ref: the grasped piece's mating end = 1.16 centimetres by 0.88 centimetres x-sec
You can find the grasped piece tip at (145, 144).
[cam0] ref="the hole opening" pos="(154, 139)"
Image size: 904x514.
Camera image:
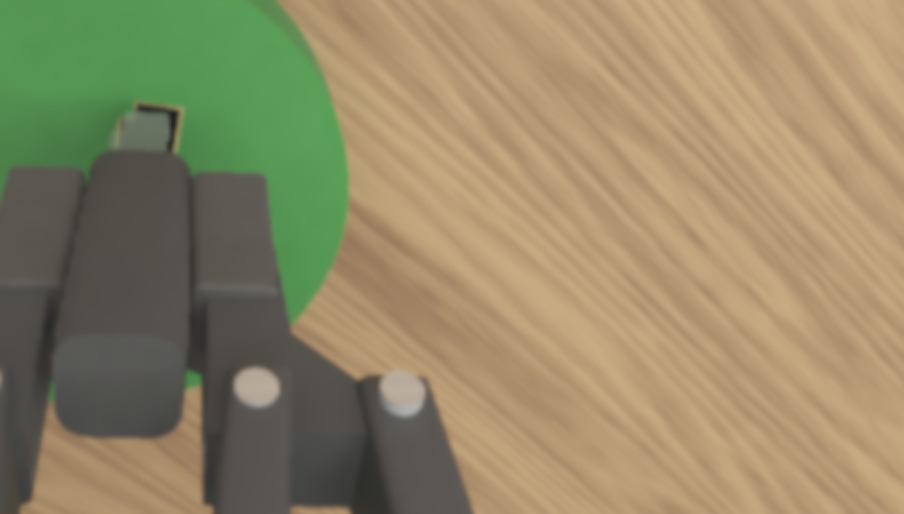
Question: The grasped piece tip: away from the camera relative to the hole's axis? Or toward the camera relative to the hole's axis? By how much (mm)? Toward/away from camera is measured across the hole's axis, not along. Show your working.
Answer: Tip at (145, 144), hole at (154, 139)
Gap along the axis ≈ 5.2 mm
Pushed straight in, it lands at (147, 129)
Its miss has a component of 8.8 px toward the camera
Scale that way ≈ 5.42 px/mm
Offset = 8.8 / 5.42 = 1.6 mm
So: Toward, 1.6 mm
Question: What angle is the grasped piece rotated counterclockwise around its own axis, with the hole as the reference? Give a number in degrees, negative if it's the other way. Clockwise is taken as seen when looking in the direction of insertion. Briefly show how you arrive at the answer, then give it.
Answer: Across its tip, its midline runs from (118, 143) to (173, 145)
Matched to the hole, that would run from (118, 141) to (173, 148)
So it's rolled about 7° counterclockwise
So: 7
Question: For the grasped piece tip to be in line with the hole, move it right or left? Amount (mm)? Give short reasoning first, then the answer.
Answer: Tip at (145, 144), hole at (154, 139)
Gap along the axis ≈ 5.2 mm
Pushed straight in, it lands at (147, 129)
Its miss has a component of 7.4 px left
Scale that way ≈ 6.14 px/mm
Offset = 7.4 / 6.14 = 1.2 mm
So: Right, 1.2 mm
